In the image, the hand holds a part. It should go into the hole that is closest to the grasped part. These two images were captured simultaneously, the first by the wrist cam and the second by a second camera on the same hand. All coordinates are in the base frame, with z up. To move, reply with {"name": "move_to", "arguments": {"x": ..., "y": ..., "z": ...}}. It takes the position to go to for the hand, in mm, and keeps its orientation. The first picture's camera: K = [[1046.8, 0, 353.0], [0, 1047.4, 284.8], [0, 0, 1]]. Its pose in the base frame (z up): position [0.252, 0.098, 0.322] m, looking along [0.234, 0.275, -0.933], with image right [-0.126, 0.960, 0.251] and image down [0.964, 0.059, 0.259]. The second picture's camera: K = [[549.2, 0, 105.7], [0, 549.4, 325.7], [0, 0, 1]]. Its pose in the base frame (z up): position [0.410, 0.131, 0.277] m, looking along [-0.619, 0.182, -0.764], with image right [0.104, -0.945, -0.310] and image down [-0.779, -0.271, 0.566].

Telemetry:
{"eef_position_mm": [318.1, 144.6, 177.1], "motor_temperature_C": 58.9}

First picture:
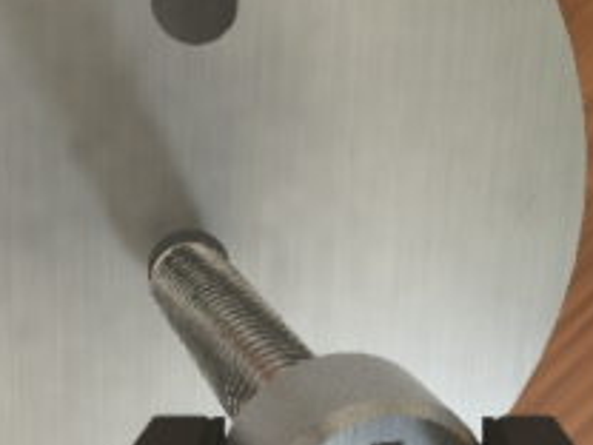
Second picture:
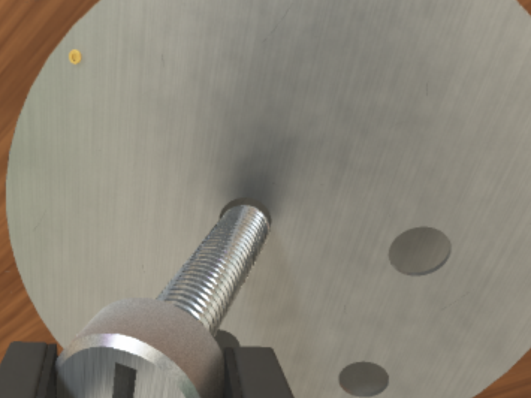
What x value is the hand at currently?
318.1
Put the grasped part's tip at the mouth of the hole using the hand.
{"name": "move_to", "arguments": {"x": 317.4, "y": 145.3, "z": 169.5}}
